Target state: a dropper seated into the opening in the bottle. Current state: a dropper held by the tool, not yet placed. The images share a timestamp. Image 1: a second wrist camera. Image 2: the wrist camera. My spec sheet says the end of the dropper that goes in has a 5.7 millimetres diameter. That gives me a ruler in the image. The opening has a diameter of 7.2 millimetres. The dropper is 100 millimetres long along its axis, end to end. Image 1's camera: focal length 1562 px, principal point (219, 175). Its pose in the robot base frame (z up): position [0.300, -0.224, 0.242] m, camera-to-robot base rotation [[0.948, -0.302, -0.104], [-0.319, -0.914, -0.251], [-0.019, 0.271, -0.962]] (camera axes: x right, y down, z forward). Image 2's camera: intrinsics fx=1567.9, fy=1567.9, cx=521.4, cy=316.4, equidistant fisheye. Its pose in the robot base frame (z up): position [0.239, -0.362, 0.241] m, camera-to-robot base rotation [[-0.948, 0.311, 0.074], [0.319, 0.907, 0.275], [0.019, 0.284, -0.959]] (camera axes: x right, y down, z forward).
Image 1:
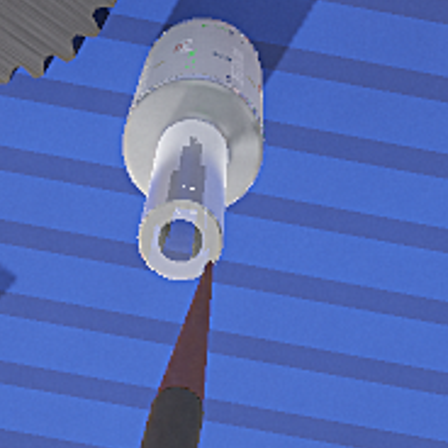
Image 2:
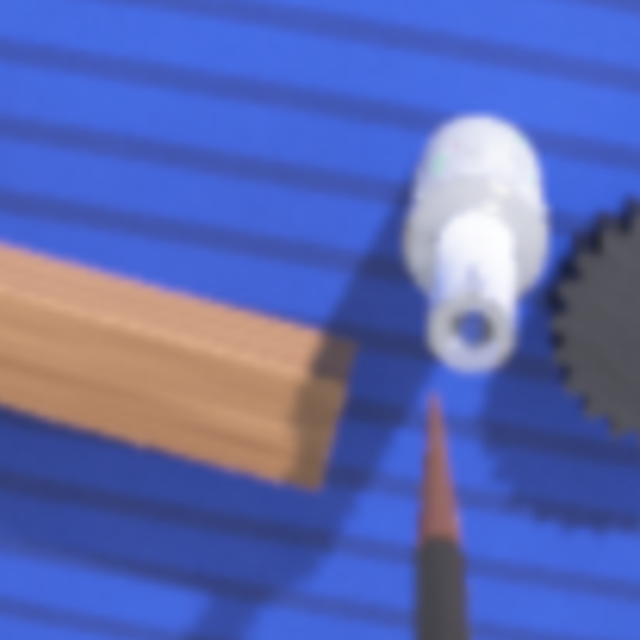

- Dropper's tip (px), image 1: (209, 264)
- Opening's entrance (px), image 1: (180, 240)
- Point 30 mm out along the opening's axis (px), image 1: (171, 307)
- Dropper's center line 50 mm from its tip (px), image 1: (179, 399)
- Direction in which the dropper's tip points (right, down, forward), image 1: [0.06, -0.26, 0.96]
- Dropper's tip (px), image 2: (433, 396)
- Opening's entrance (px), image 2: (471, 332)
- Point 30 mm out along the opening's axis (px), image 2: (468, 395)
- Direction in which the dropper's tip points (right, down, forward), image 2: [-0.06, -0.30, 0.95]
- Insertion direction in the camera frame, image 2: [-0.02, -0.28, 0.96]
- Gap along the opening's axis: 21.1 mm
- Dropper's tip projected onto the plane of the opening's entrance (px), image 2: (438, 352)
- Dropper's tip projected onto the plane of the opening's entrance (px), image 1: (213, 221)
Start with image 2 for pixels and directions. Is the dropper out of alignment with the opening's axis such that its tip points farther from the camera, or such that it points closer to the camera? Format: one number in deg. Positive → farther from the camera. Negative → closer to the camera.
-1
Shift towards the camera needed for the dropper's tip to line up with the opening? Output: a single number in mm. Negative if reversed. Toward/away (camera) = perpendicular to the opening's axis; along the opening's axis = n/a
+3.7
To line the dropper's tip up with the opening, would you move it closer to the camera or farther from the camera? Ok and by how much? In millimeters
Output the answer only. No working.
Closer, 3.7 mm
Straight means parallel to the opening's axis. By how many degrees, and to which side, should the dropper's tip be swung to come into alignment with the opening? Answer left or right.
3 degrees, right
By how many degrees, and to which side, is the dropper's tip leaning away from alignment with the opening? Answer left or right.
3 degrees, left
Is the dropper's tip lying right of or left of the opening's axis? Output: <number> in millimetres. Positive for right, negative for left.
-4.9
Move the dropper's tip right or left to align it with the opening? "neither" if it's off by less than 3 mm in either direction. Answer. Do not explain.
Right
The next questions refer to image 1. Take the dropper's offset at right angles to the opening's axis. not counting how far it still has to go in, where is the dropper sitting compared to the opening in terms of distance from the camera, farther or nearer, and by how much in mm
nearer, 3.8 mm
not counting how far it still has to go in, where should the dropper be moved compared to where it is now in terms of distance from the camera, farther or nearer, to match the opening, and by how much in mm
farther, 3.8 mm
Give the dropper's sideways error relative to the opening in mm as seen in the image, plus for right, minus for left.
+4.8 mm
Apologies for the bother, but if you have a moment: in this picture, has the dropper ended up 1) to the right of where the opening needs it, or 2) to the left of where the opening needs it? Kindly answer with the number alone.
1
